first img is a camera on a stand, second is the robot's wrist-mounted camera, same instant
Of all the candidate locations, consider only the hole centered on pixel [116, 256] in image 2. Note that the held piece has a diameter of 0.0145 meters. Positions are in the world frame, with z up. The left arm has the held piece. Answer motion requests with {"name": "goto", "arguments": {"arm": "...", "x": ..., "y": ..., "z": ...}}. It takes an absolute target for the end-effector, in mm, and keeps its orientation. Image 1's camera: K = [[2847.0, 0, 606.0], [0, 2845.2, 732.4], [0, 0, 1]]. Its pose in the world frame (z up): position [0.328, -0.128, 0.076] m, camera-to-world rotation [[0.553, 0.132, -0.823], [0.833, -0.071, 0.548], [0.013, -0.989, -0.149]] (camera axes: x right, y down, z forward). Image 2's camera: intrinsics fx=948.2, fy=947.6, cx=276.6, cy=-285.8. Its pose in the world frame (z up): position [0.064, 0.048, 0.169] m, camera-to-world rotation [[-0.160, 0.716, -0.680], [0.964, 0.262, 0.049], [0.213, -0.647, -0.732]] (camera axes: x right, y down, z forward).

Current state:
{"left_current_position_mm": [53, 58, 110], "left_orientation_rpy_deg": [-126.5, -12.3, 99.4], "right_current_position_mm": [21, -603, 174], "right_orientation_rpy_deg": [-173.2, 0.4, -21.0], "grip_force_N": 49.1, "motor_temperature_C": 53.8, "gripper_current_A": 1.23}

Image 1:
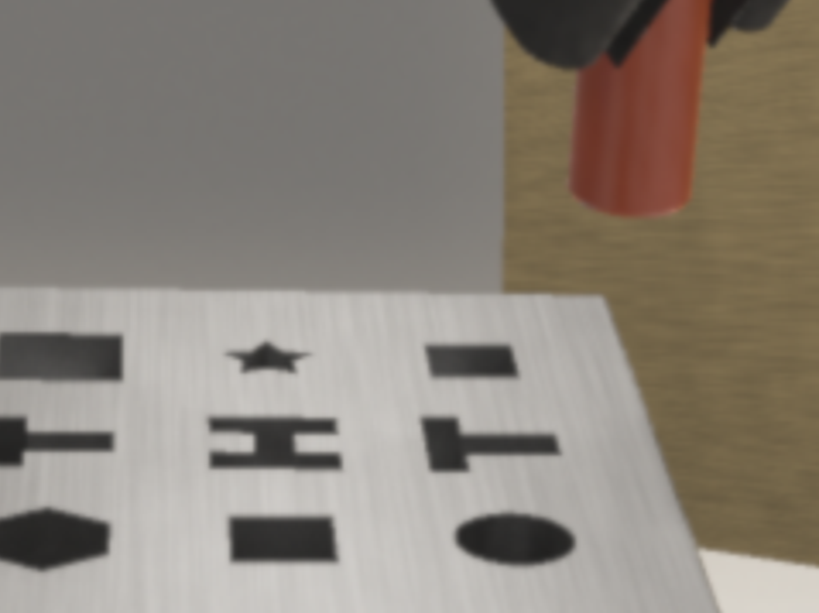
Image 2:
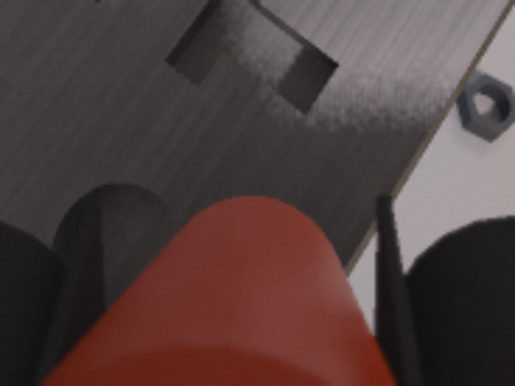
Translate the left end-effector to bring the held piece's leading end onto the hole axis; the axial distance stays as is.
{"name": "goto", "arguments": {"arm": "left", "x": 56, "y": 43, "z": 106}}
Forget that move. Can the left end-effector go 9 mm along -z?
{"name": "goto", "arguments": {"arm": "left", "x": 53, "y": 58, "z": 101}}
